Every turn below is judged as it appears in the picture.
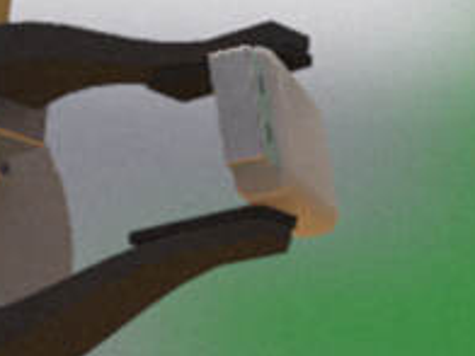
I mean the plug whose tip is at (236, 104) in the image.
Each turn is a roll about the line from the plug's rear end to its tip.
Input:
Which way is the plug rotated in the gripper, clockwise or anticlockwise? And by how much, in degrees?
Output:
Anticlockwise, 13.1°
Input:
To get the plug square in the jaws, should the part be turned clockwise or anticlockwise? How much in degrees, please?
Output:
Clockwise, 13.1°
